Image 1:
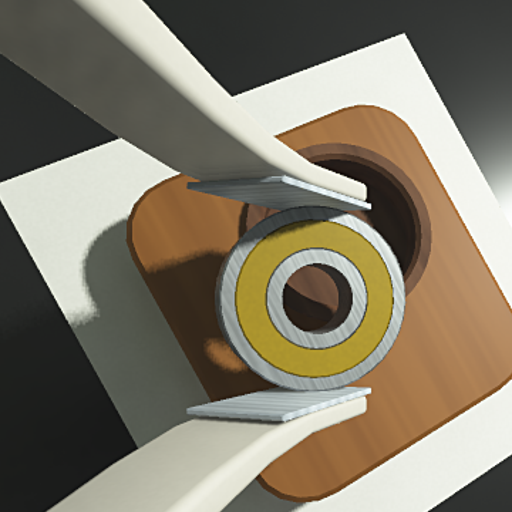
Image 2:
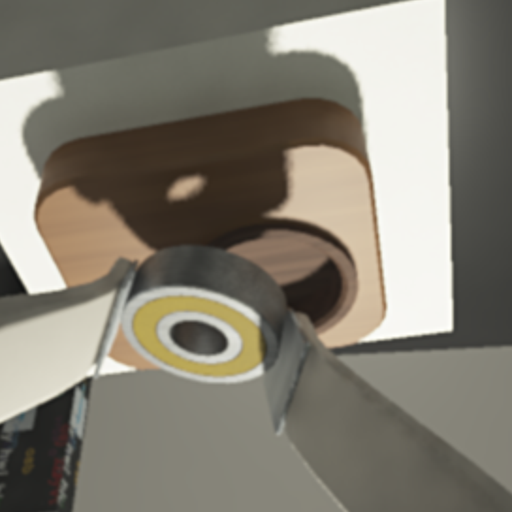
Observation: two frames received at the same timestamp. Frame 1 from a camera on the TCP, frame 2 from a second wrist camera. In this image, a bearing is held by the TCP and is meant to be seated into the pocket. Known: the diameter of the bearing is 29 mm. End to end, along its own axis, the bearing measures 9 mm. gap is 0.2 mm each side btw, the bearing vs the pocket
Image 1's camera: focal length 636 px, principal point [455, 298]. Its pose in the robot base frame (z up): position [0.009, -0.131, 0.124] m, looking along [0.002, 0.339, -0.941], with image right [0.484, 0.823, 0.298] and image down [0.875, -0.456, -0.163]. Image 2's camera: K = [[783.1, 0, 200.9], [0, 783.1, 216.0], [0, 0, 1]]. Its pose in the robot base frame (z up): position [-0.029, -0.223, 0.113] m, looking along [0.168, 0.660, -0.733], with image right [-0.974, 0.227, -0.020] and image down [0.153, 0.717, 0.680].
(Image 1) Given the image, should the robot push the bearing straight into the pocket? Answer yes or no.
No. Tilt the bearing's back end 7 degrees left and 9 degrees up in the image, pivoting on its leading end. Move the bearing 7.2 mm right and 15.8 mm up in the image. Then push it straight in.
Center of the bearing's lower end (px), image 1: [306, 298]
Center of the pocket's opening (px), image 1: [343, 230]
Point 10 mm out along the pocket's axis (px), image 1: [350, 215]
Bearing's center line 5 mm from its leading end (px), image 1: [312, 298]
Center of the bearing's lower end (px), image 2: [209, 297]
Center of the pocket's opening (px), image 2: [271, 292]
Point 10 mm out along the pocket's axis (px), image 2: [273, 330]
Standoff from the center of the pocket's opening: 11.9 mm
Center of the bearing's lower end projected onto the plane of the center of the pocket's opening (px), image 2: [209, 252]
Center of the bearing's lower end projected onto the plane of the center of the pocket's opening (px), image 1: [301, 309]
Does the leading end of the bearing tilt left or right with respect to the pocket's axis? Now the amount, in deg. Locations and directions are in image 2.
11 degrees right
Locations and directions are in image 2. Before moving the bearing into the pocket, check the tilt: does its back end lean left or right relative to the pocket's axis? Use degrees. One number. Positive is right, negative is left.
-11
